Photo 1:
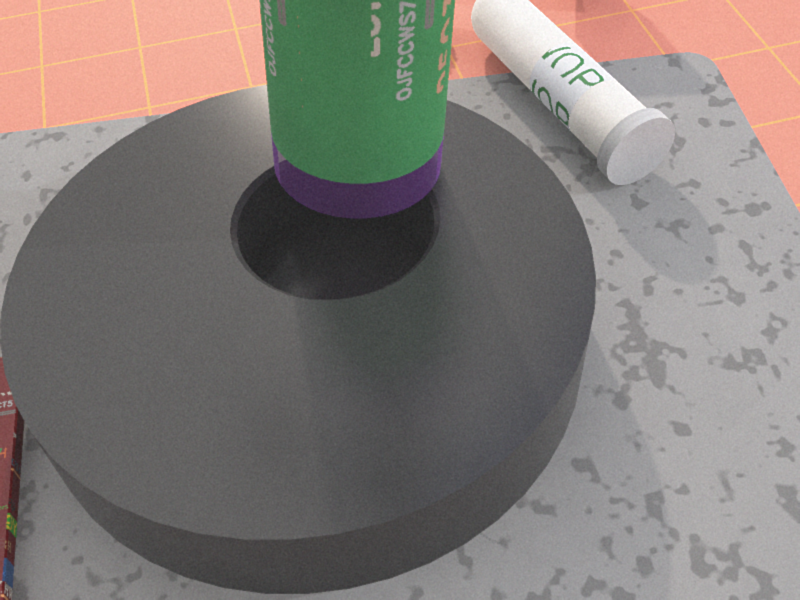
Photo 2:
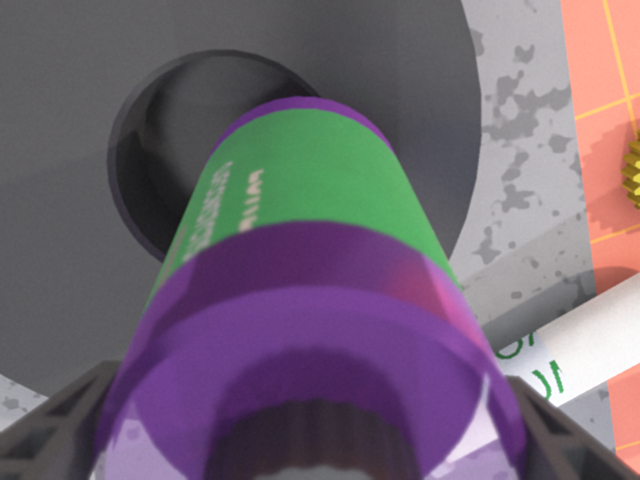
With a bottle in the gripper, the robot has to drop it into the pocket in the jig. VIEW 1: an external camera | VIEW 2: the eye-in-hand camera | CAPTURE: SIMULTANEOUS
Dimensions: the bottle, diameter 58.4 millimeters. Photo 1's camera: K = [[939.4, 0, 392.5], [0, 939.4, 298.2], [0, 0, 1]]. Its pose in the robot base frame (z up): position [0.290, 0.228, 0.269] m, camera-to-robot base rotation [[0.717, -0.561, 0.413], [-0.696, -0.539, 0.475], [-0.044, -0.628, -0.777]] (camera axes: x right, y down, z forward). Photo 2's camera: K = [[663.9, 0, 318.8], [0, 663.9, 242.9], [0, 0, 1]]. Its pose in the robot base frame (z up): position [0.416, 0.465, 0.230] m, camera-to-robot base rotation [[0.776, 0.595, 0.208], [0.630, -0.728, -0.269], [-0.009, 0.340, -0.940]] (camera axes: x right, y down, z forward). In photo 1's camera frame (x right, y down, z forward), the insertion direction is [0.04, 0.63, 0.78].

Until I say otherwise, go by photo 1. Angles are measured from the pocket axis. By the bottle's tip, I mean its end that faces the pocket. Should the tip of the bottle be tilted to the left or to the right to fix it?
The tip should be tilted to the right.
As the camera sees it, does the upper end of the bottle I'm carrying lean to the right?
Yes
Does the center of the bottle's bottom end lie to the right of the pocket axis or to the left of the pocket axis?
Right
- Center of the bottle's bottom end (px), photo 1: (357, 164)
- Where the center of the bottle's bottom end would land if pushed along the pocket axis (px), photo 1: (358, 173)
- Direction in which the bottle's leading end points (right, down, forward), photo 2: [-0.03, -0.40, 0.92]
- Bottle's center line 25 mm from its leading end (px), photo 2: (303, 227)
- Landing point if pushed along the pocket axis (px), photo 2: (303, 190)
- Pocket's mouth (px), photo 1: (335, 218)
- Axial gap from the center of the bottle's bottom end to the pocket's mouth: 4.4 mm
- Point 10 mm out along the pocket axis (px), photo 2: (222, 183)
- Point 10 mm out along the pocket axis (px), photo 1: (332, 197)
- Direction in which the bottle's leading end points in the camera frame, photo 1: [-0.03, 0.65, 0.76]
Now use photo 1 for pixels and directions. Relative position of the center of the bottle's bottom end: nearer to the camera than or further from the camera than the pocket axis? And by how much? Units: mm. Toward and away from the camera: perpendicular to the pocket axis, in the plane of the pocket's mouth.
20.7 mm further
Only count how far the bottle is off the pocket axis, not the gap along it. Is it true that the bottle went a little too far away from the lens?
Yes
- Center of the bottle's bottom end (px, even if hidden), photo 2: (302, 194)
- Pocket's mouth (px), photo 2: (227, 174)
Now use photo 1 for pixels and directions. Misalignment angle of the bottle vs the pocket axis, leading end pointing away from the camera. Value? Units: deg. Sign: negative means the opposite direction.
-1.5
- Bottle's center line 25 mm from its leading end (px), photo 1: (357, 107)
